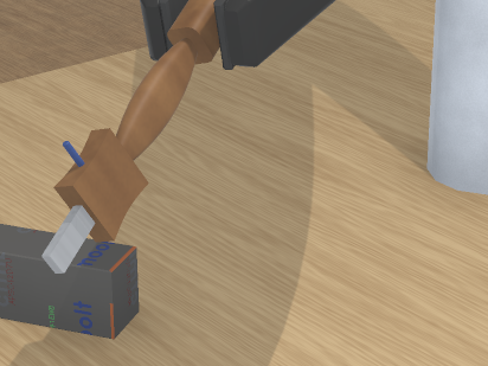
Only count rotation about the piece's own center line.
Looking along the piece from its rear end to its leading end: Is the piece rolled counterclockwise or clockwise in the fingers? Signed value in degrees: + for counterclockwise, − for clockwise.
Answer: -18
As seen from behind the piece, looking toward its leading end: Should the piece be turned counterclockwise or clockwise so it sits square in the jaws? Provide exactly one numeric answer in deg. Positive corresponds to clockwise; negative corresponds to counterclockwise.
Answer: -18
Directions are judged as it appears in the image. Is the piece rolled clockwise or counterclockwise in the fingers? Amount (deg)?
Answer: 18° counterclockwise
